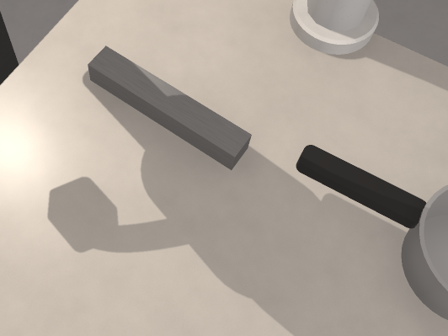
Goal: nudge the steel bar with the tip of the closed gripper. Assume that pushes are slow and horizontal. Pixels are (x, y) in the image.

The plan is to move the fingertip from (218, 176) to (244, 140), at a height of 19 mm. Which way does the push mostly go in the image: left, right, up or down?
up

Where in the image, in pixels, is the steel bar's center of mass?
(166, 105)

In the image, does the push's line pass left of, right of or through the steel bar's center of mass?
Right of it

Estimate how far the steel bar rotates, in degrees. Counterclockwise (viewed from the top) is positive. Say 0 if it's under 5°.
15
